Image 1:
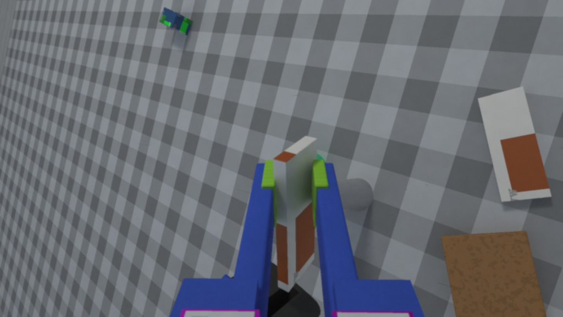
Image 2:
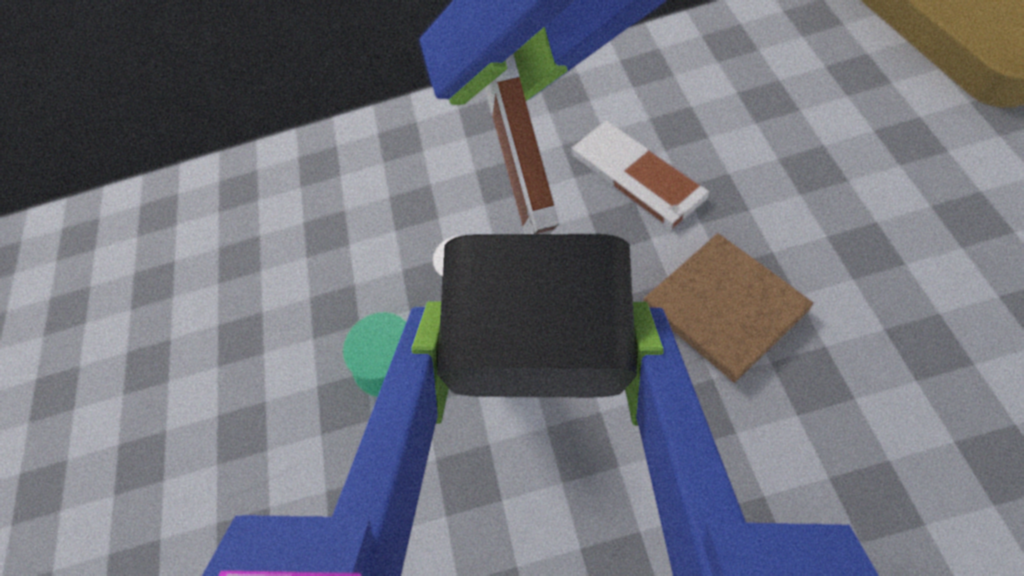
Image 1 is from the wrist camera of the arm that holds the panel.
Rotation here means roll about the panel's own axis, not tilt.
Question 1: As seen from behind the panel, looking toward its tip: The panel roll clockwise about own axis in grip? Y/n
yes
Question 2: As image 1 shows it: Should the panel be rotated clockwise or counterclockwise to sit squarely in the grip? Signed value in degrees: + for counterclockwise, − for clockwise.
32
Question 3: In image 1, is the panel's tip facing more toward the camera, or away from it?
away
